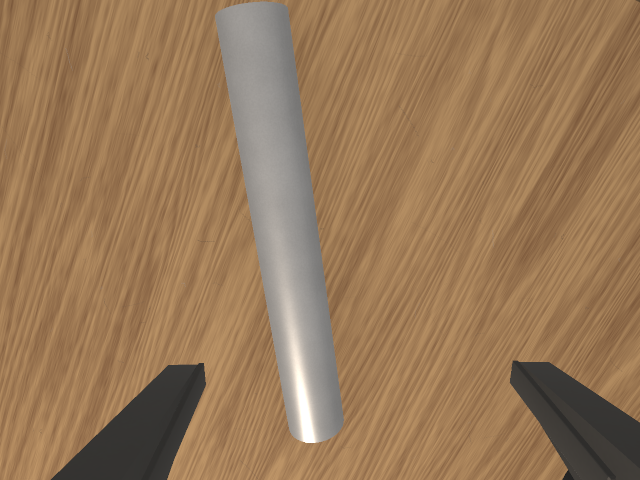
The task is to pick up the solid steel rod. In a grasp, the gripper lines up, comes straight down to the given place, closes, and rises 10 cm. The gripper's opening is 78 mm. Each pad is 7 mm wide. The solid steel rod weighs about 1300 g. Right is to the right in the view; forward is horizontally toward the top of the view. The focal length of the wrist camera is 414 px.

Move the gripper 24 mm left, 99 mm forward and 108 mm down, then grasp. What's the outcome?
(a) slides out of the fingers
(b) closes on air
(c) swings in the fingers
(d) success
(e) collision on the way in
c
